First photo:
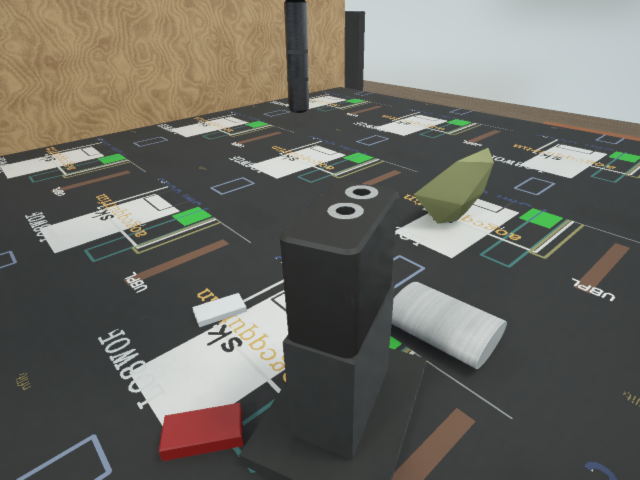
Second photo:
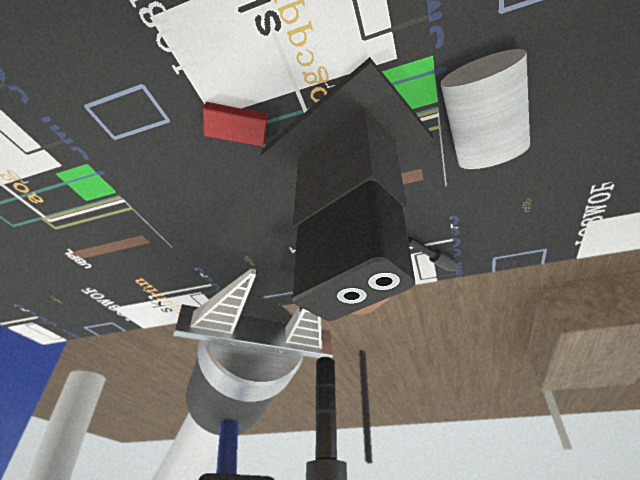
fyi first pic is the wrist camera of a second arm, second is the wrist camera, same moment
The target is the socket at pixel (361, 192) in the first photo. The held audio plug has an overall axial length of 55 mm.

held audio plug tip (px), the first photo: (298, 111)
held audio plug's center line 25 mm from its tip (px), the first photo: (295, 19)
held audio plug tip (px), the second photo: (325, 359)
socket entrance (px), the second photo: (384, 281)
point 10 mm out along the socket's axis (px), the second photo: (386, 304)
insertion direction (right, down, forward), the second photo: [0.02, -0.77, 0.64]
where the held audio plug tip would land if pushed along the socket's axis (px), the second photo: (326, 280)
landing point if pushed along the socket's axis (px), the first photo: (303, 203)

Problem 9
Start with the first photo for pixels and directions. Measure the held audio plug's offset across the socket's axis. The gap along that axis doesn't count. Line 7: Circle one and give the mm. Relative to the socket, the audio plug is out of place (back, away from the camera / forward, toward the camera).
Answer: Forward, toward the camera, 9 mm

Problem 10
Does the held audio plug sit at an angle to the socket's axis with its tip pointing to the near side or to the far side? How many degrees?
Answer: 0°

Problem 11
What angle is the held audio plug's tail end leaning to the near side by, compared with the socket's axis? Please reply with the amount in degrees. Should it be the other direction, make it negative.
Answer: 0

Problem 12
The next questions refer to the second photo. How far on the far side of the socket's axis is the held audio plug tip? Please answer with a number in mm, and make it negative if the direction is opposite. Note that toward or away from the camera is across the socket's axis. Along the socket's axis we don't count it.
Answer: -3
